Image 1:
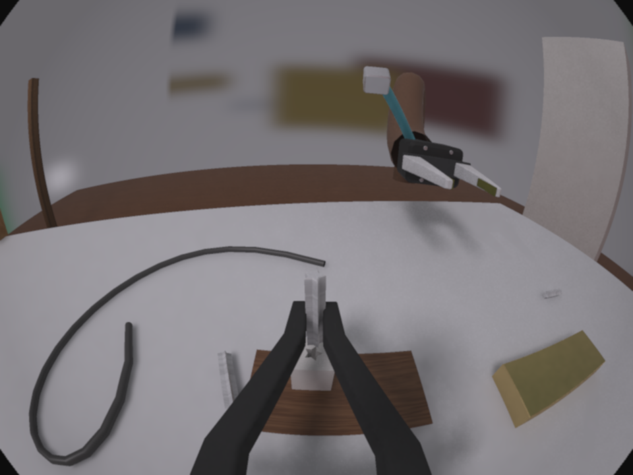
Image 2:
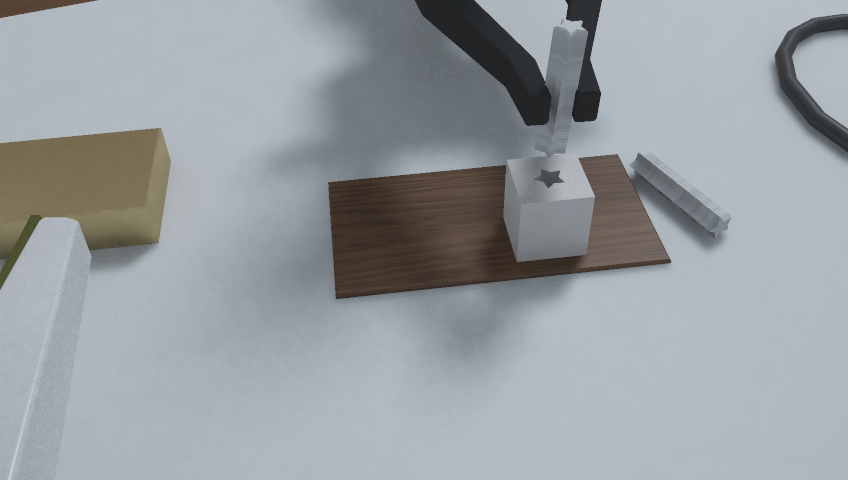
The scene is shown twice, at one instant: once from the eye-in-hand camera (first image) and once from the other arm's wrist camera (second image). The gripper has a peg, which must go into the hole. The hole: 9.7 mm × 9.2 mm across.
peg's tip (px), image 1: (315, 341)
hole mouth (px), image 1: (313, 353)
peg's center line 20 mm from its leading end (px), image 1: (314, 312)
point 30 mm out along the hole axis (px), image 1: (315, 314)
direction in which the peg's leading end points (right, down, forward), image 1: [0.01, 0.91, 0.42]
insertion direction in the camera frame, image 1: [-0.04, 0.89, 0.45]
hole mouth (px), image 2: (549, 177)
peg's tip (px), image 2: (549, 149)
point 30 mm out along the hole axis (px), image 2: (558, 92)
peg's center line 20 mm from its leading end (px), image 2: (559, 92)
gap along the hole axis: 10.6 mm
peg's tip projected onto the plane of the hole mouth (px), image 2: (547, 177)
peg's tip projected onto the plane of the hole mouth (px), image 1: (314, 353)

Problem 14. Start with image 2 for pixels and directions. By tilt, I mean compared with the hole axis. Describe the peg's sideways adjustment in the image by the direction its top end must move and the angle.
Left, 3.2°

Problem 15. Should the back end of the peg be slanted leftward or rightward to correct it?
It should be slanted leftward.

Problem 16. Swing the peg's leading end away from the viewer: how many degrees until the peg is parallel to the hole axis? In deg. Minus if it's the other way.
-1.2

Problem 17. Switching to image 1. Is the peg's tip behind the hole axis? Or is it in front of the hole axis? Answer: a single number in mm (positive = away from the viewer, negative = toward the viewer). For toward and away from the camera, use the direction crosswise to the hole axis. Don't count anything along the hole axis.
0.0
